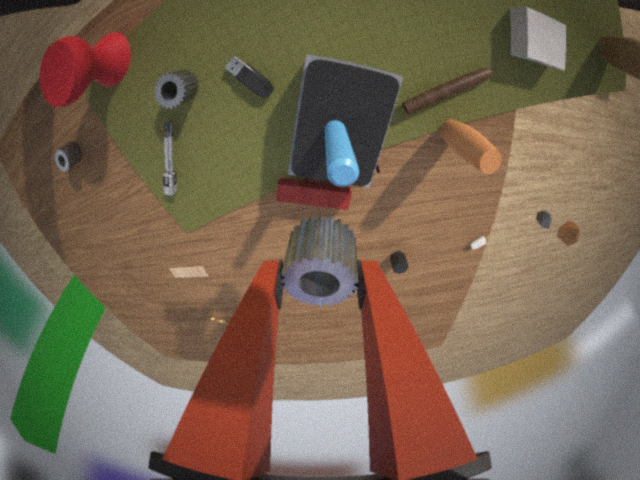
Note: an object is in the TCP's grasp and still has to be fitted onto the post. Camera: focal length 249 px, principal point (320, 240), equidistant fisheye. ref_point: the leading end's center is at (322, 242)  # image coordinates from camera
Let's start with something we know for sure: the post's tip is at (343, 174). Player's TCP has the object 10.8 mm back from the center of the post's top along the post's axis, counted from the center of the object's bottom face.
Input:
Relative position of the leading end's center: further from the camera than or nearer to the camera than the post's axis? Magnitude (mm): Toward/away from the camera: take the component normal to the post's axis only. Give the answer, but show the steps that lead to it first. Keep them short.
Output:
Leading end at (322, 242), post at (343, 174)
Gap along the axis ≈ 10.8 mm
Pushed straight on, it lands at (322, 226)
Its miss has a component of 50.3 px further from the camera
Scale that way ≈ 1.9 px/mm
Offset = 50.3 / 1.9 = 26.5 mm
=> further, 26.5 mm
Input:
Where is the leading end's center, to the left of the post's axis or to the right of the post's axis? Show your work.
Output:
Leading end at (322, 242), post at (343, 174)
Gap along the axis ≈ 10.8 mm
Pushed straight on, it lands at (322, 226)
Its miss has a component of 24.8 px to the left
Scale that way ≈ 2.27 px/mm
Offset = 24.8 / 2.27 = 10.9 mm
=> left
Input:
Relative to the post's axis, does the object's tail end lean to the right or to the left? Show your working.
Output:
Leading end at (322, 242)
20 mm back along its center line: (319, 276)
If it were straight, that would be at (323, 276)
The difference has a component of 3.4 px to the left
At about 2.6 px/mm, that's 3.4 / 2.6 = 1.3 mm
Its tail end leans asin(1.3 / 20) = 4° that way, so its leading end points to the right
=> left
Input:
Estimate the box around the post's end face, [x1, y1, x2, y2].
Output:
[332, 164, 354, 184]
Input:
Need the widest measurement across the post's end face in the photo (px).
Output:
23 px
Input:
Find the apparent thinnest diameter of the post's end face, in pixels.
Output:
20 px
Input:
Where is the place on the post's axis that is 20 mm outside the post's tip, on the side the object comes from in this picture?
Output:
(348, 200)
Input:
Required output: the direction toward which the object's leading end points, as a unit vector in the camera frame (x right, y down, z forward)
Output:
[0.07, -0.66, 0.75]
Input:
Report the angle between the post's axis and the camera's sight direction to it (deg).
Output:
27 deg
